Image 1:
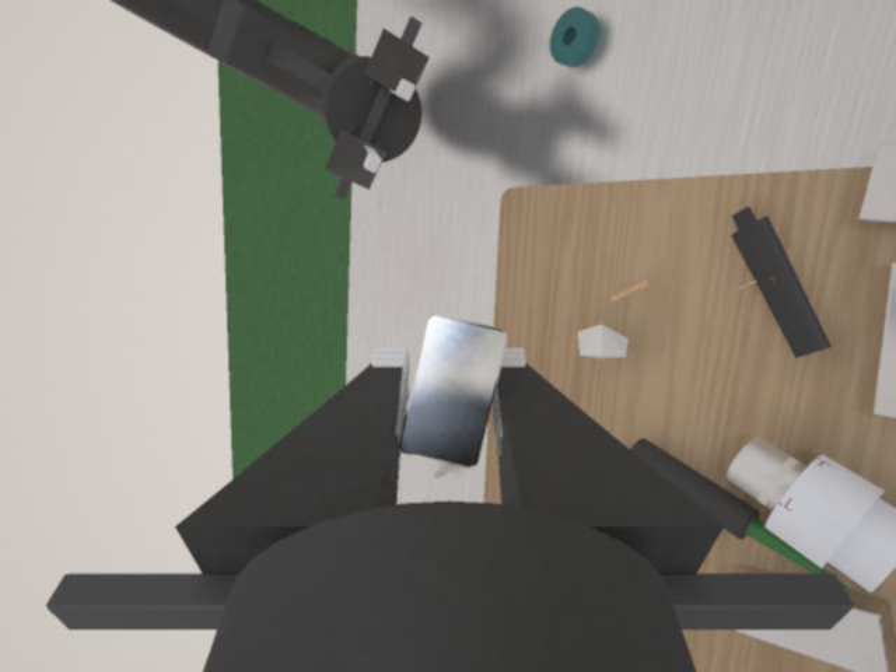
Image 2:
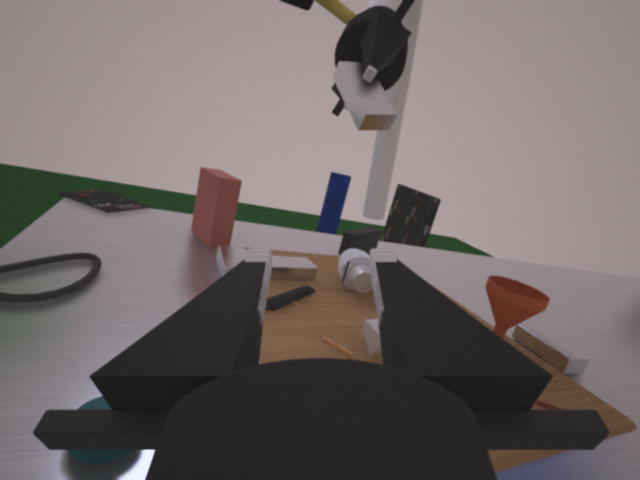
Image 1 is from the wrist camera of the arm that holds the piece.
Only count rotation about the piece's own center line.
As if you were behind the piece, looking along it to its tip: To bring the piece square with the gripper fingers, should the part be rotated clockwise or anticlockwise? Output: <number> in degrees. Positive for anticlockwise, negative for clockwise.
13

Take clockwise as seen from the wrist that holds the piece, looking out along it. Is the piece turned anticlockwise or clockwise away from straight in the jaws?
clockwise
